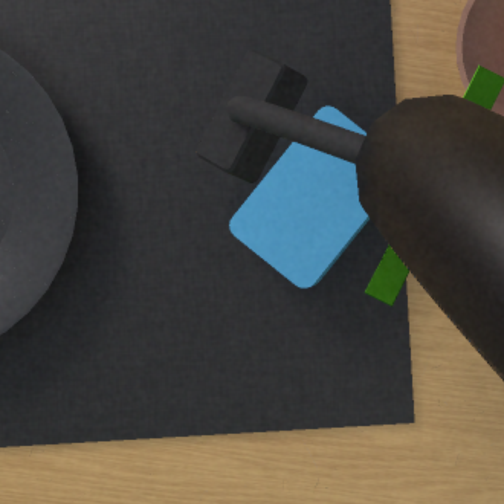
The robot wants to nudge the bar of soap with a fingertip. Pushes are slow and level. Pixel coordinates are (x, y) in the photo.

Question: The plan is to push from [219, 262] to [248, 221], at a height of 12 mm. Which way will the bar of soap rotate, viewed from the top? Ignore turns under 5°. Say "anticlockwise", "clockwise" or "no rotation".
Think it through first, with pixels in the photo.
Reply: In the photo, it goes mostly up.
The center of mass is at [318, 197].
The push's line passes left of the center of mass.
Pushing up, left of the center of mass, turns it clockwise.
Answer: clockwise
